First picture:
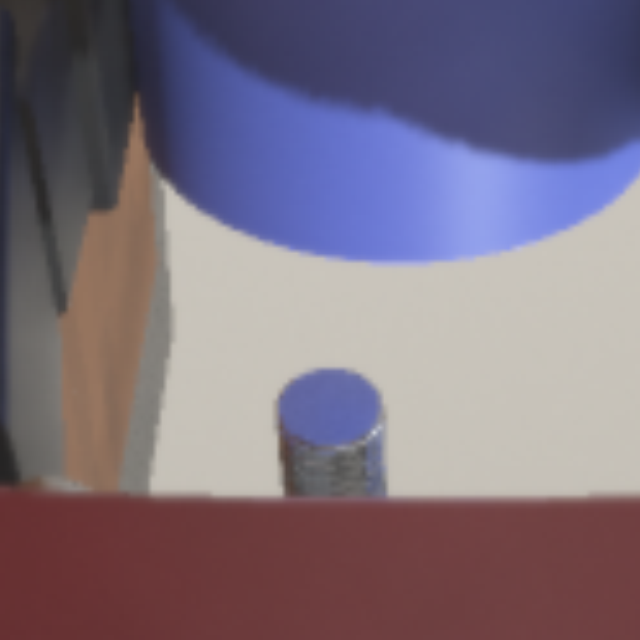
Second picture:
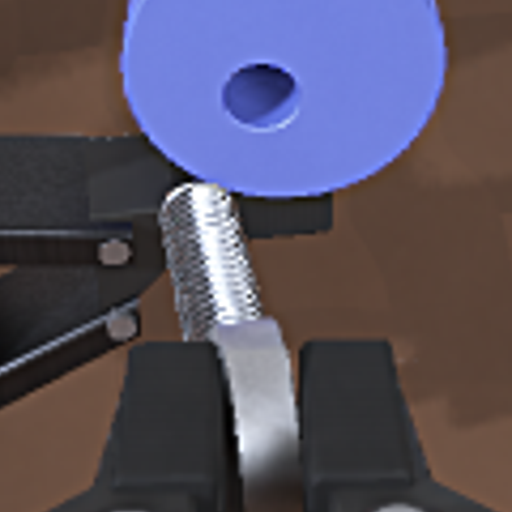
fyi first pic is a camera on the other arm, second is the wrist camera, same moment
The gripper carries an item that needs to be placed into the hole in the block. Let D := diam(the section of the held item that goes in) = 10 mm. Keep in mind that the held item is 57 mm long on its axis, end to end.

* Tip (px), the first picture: (329, 406)
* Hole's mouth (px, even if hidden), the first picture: (346, 131)
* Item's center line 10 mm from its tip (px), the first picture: (333, 472)
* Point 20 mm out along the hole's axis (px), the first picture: (350, 312)
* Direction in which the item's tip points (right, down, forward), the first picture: [0.00, -0.83, -0.56]
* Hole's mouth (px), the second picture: (261, 98)
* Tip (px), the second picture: (198, 211)
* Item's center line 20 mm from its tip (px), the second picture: (220, 310)
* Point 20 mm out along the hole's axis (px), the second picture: (263, 180)
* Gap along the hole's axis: 24.1 mm
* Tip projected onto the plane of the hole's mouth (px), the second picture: (202, 109)
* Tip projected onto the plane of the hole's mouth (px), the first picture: (322, 187)
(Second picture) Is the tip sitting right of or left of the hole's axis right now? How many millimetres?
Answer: 8.4 mm left
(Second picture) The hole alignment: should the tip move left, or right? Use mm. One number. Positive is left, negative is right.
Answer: -8.4
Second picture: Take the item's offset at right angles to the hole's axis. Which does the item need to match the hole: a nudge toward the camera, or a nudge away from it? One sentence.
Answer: It needs a nudge toward the camera.
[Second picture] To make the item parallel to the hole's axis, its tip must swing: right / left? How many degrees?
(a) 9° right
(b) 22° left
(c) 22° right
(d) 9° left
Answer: a
